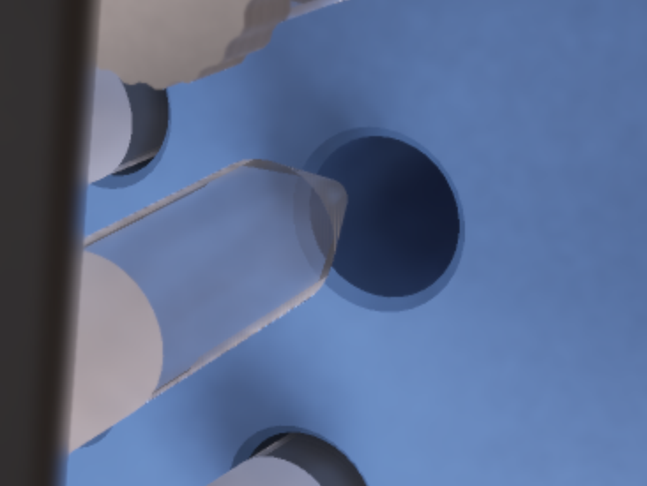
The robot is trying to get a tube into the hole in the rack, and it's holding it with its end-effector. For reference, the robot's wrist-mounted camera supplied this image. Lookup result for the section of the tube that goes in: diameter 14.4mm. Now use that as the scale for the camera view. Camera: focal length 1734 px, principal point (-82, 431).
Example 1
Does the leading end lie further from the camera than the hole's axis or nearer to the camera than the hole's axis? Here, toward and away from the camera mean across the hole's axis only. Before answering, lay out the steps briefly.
Leading end at (330, 197), hole at (376, 221)
Gap along the axis ≈ 0.3 mm
Pushed straight in, it lands at (331, 196)
Its miss has a component of 28.2 px further from the camera
Scale that way ≈ 8.87 px/mm
Offset = 28.2 / 8.87 = 3.2 mm
=> Further
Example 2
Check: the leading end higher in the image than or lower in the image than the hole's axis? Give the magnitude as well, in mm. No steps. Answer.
4.1 mm higher
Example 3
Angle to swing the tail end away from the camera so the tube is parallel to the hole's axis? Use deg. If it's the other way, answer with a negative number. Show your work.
If it were straight, the tube would be seen about 35° from end-on
It's seen about 32° from end-on
Its tail end leans 35 - 32 = 3° nearer to the camera, so its leading end points further from the camera
=> +3
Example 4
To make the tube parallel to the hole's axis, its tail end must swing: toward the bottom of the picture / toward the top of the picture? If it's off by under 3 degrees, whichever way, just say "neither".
neither
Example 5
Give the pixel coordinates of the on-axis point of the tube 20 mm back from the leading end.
(223, 257)
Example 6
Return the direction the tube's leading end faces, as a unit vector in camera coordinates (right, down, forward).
[0.64, -0.36, 0.68]
